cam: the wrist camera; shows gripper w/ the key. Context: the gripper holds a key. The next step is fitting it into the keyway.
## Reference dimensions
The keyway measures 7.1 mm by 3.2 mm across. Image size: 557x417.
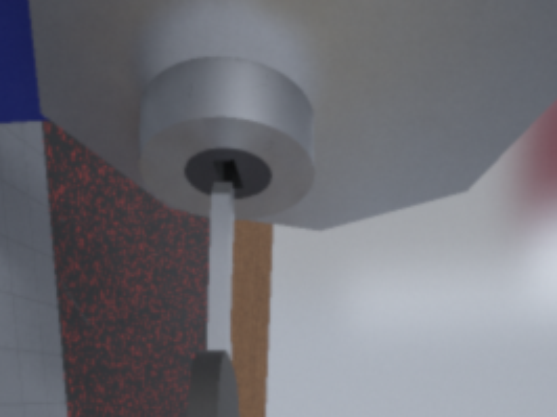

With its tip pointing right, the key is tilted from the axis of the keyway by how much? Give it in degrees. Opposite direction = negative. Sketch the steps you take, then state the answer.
Tip at [223, 186]
30 mm back along its center line: [218, 390]
If it were straight, that would be at [223, 390]
The difference has a component of 5.2 px left
At about 7.31 px/mm, that's 5.2 / 7.31 = 0.7 mm
Its rear end leans asin(0.7 / 30) = 1° that way, so its tip points right
Final answer: 1
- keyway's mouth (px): [228, 174]
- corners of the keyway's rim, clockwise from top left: [212, 160], [234, 159], [243, 188], [222, 189]
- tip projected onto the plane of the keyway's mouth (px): [223, 176]
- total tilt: 1°
